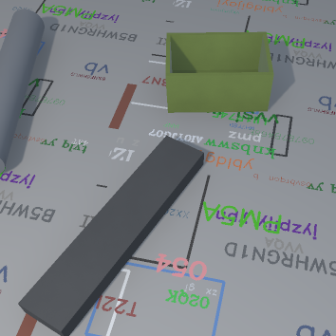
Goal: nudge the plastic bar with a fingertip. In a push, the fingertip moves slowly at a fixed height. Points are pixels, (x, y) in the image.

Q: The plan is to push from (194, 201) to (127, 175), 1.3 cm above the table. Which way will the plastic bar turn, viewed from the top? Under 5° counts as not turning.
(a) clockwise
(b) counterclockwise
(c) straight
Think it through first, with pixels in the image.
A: In the image, it goes mostly left.
The center of mass is at (122, 225).
The push's line passes above the center of mass.
Pushing left, above the center of mass, turns it counterclockwise.
Answer: b
